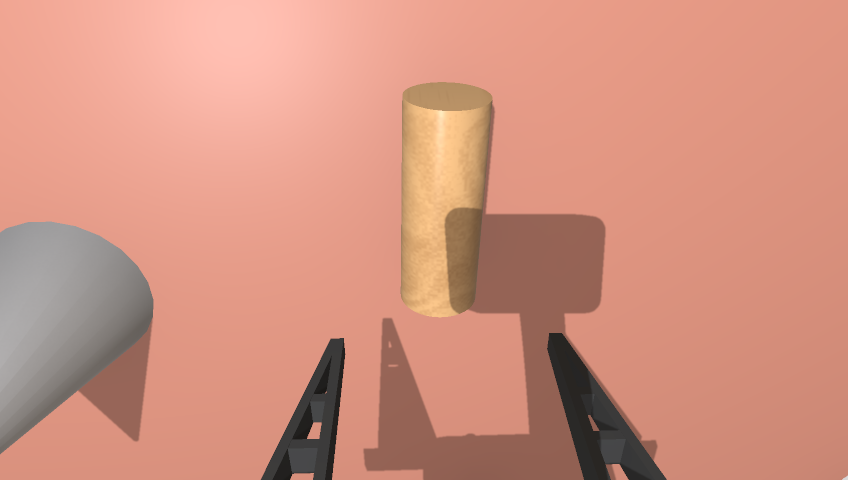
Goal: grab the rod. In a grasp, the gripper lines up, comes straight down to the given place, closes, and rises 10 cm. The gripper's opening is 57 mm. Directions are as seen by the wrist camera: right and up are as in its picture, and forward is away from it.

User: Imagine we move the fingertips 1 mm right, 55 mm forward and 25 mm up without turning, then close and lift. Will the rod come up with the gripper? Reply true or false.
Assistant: true
